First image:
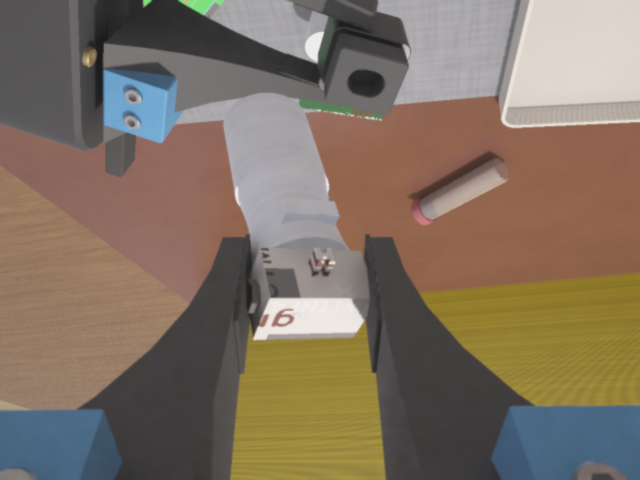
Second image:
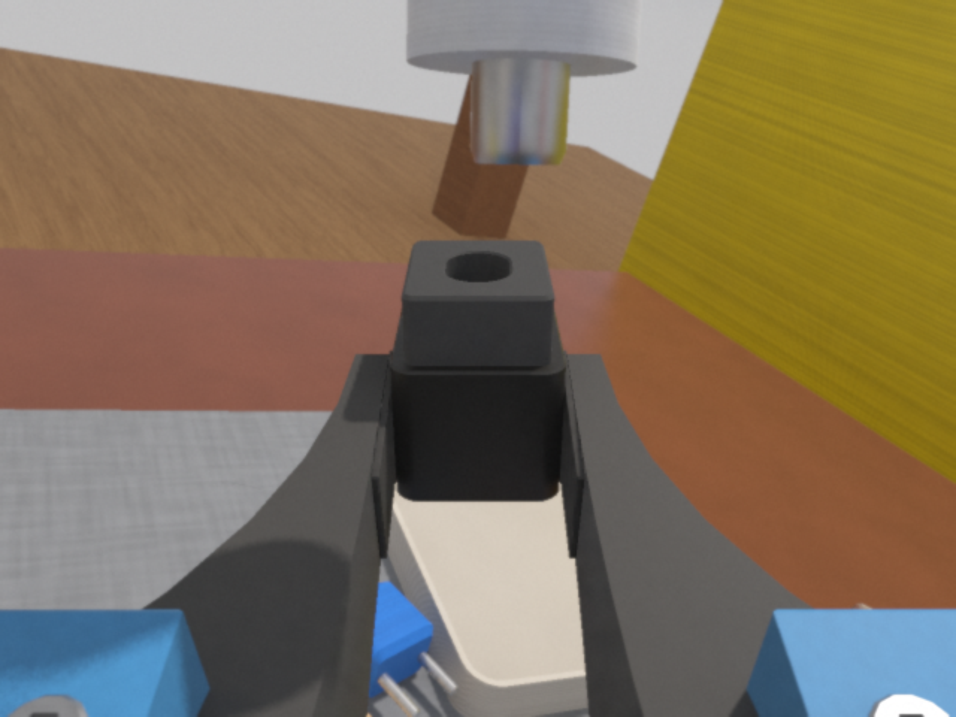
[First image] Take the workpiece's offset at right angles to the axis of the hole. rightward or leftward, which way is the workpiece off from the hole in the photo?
leftward
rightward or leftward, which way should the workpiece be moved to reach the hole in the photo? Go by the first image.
rightward
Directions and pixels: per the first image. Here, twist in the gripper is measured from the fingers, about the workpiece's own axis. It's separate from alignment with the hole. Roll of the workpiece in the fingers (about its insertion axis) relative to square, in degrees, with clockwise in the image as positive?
17°
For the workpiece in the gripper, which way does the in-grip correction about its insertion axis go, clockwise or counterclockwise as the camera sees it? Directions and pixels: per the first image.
counterclockwise
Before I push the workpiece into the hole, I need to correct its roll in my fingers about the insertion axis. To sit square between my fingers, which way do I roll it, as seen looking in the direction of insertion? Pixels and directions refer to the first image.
Counterclockwise
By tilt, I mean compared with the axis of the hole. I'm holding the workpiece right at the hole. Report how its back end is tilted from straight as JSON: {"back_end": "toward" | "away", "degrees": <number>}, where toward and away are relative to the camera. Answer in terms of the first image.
{"back_end": "away", "degrees": 5}
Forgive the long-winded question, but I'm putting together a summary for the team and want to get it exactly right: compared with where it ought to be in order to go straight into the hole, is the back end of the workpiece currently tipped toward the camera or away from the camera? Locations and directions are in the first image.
Away
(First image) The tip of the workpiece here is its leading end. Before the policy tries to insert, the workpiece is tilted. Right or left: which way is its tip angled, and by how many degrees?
Left, 11 degrees
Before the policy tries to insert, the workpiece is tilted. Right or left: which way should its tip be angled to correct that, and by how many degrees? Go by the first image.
Right, 11 degrees
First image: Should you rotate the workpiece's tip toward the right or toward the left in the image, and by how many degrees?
Toward the right, 11°
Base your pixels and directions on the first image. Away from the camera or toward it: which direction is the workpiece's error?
Toward the camera.
